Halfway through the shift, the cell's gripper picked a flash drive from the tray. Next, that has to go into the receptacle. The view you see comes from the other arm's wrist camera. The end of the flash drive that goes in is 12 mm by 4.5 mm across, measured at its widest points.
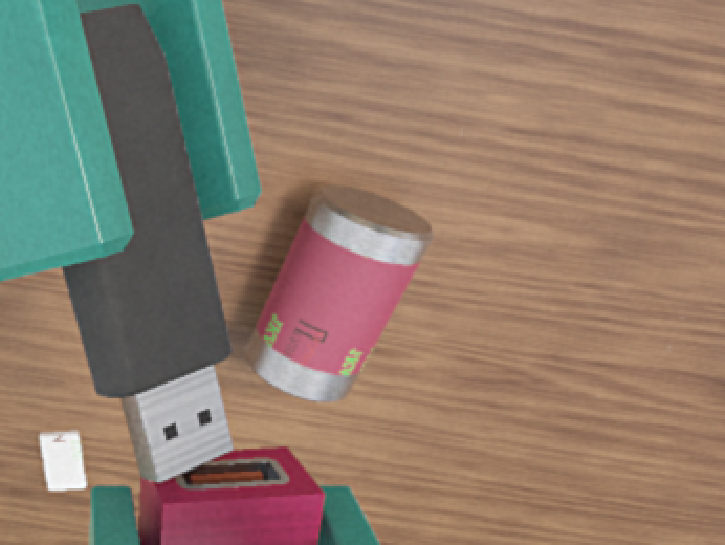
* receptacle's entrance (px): [229, 473]
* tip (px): [188, 464]
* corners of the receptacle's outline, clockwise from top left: [177, 467], [269, 461], [282, 479], [187, 486]
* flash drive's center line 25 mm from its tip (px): [140, 273]
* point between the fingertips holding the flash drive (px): [129, 243]
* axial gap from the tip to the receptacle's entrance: 2.4 mm
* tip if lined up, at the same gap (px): [230, 457]
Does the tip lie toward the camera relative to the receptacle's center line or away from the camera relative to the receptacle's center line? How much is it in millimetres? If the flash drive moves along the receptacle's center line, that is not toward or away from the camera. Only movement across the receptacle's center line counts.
toward, 3.2 mm
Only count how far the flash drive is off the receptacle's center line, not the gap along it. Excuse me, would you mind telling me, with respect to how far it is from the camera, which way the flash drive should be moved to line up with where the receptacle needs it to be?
Farther from the camera
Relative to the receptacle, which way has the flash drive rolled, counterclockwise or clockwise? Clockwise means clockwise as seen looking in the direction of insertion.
counterclockwise
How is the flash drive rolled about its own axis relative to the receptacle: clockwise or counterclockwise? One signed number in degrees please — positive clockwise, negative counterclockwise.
-22.4
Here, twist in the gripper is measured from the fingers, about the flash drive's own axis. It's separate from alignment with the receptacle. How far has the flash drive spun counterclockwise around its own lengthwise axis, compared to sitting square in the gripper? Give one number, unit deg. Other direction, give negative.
-15.8
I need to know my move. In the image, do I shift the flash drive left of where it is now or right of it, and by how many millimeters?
Right of it, 5.3 mm
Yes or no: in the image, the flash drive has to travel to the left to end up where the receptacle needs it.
No
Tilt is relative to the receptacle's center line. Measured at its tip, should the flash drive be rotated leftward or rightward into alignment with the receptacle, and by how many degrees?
Leftward, 17.4°
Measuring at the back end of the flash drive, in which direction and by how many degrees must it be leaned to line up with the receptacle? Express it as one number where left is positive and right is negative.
-17.4°
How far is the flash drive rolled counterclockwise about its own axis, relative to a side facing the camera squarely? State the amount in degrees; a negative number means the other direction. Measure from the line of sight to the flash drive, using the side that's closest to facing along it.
31.9
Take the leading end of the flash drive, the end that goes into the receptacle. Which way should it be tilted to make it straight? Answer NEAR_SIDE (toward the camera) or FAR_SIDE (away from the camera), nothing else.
FAR_SIDE
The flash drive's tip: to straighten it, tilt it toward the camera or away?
Away, by 9.1°.
